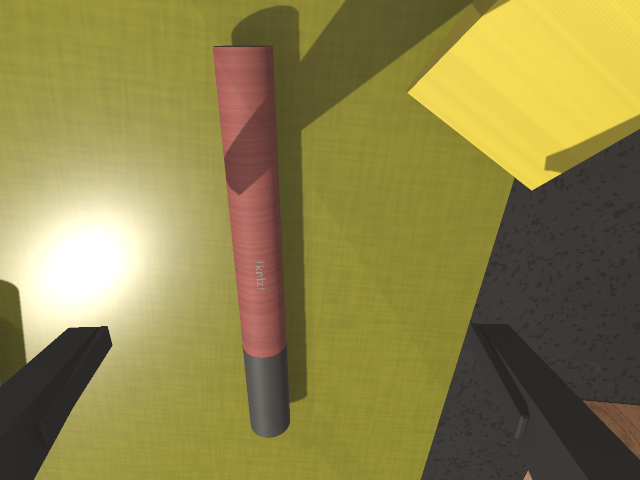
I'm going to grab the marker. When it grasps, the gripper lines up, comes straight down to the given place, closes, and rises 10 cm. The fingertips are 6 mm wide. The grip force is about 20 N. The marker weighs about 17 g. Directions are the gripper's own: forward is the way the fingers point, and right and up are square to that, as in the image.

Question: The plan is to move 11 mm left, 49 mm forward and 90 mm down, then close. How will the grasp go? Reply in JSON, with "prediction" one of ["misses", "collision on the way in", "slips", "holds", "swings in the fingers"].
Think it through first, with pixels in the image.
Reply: Open fingertips: [175, 434] and [371, 431]
Their height above the table: 6 mm
Way in: clear.
Between the pads: nothing. They close 7 mm to the side of it.
Answer: {"prediction": "misses"}

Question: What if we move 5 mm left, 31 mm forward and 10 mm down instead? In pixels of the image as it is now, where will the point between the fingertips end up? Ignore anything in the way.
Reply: [278, 297]

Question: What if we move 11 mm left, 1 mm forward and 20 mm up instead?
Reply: [238, 255]

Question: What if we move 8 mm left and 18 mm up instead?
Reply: [251, 265]

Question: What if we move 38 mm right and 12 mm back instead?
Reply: [472, 368]

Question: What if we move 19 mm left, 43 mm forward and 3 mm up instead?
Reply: [236, 242]

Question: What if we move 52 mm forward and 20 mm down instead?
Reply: [298, 288]

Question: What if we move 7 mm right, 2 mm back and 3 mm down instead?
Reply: [320, 346]
